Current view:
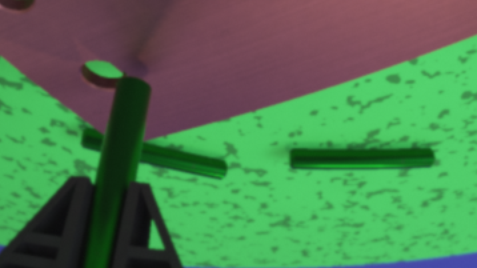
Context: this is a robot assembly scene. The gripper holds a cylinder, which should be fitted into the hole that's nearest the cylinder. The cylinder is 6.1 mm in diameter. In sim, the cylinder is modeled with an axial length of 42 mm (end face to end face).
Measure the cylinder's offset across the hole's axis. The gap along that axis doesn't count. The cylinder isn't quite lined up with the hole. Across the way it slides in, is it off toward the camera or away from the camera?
toward
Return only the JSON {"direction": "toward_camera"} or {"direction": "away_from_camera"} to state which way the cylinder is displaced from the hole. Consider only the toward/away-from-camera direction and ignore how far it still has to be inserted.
{"direction": "toward_camera"}
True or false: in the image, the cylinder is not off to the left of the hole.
True
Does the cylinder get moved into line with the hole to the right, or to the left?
left
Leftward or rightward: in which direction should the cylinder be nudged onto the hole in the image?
Leftward
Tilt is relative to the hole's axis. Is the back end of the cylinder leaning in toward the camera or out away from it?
toward
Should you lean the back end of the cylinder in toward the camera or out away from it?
away
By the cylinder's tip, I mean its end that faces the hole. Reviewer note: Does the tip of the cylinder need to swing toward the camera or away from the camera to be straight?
The tip needs to swing 2° toward the camera.
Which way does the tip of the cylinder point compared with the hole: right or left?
Right
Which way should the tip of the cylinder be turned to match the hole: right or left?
Left
